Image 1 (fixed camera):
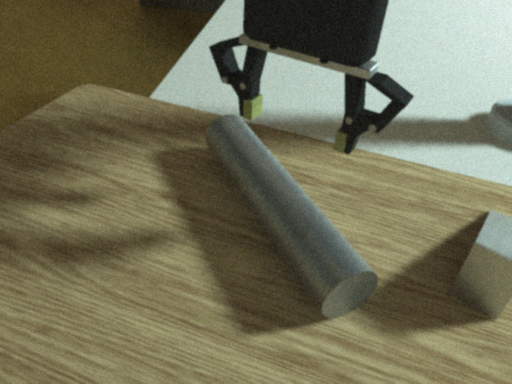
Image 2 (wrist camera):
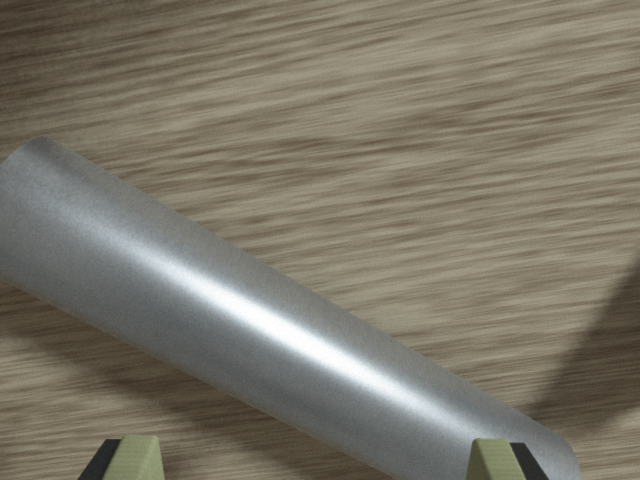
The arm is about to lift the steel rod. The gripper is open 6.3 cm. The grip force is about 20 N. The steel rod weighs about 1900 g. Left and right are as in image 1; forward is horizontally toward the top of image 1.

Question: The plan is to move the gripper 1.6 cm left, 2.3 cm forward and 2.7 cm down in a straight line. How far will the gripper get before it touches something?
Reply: All the way
